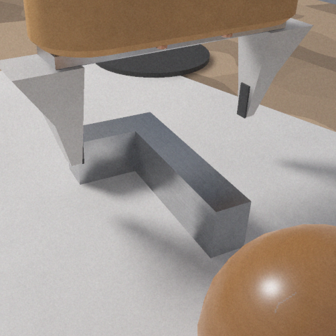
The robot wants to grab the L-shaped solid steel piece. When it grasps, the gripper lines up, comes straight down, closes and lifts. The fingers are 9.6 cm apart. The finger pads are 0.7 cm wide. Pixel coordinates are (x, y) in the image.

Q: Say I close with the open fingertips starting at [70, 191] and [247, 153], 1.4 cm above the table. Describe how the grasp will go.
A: It's held firmly, and lifts cleanly.
